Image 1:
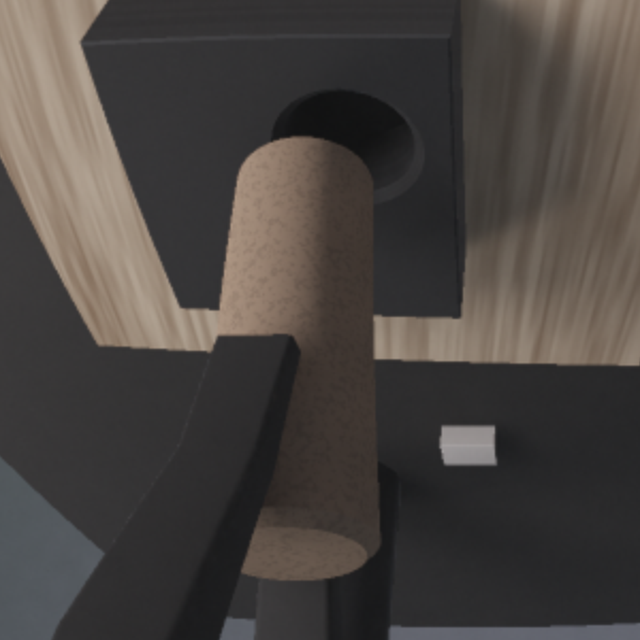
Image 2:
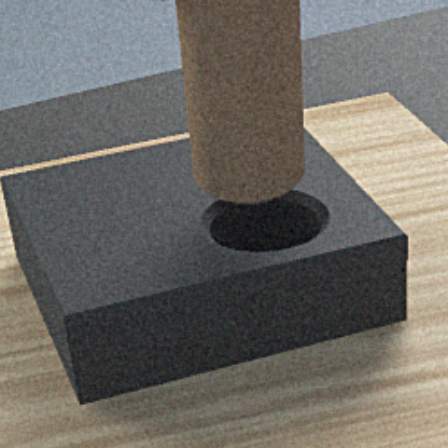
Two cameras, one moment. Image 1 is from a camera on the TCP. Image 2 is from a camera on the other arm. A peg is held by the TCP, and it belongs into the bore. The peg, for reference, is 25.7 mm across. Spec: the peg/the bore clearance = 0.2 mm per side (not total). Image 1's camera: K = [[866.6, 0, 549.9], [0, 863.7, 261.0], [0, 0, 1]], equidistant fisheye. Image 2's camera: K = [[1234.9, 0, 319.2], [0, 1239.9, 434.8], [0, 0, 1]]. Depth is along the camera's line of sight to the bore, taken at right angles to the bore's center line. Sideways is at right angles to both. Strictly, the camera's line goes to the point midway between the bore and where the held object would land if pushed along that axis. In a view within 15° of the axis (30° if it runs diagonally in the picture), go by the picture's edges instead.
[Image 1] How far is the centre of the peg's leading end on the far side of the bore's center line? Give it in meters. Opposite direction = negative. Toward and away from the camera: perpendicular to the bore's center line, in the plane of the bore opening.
0.0029
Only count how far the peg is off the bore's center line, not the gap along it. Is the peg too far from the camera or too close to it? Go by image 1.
Too far from the camera, by 2.9 mm.
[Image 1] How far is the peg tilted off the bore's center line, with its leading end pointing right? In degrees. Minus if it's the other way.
-7
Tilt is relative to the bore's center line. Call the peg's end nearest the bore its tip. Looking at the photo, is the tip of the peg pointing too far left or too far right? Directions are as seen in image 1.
It's pointing too far left.
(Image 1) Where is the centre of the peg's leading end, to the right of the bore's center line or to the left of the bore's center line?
Left
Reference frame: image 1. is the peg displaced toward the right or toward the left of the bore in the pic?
toward the left
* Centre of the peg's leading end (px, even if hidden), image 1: [305, 180]
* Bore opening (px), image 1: [347, 150]
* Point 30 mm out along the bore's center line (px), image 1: [320, 268]
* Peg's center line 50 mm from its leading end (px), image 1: [292, 414]
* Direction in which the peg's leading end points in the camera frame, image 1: [-0.13, -0.77, 0.63]
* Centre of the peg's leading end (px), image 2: [249, 176]
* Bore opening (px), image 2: [265, 218]
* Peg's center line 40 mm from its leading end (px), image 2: [238, 13]
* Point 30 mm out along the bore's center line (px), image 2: [256, 94]
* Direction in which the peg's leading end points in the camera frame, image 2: [0.02, 0.69, 0.72]
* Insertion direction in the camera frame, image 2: [0.03, 0.78, 0.63]
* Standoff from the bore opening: 0.0077 m
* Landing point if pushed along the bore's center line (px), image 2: [251, 206]
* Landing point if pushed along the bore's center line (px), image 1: [313, 153]
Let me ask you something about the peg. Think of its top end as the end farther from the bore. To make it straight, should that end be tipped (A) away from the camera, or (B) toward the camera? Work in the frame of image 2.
A
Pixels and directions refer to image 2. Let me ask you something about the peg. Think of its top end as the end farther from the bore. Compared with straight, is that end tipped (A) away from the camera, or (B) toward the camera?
B
